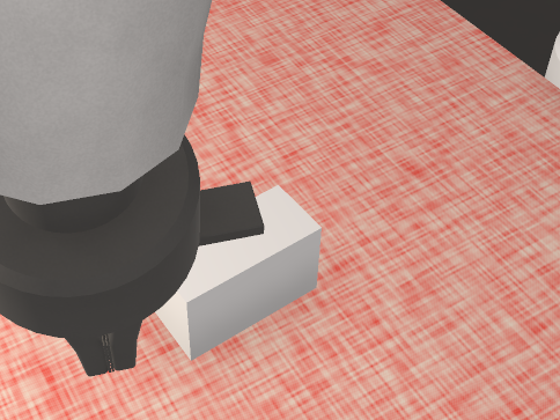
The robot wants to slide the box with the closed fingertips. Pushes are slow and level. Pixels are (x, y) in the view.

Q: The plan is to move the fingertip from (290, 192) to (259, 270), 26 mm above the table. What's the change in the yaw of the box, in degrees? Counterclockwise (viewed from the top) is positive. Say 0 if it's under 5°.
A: -39
